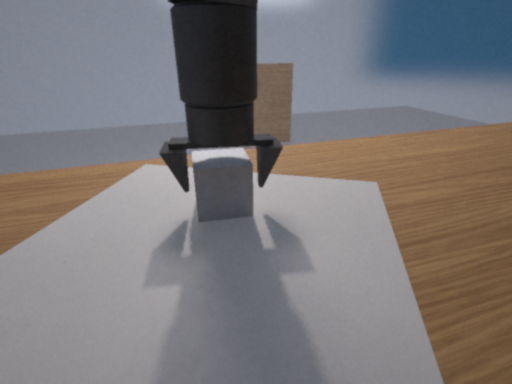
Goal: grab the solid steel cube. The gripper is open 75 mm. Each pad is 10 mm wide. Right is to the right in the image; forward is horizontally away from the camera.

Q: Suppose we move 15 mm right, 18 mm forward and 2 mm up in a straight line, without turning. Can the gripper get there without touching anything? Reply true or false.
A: false
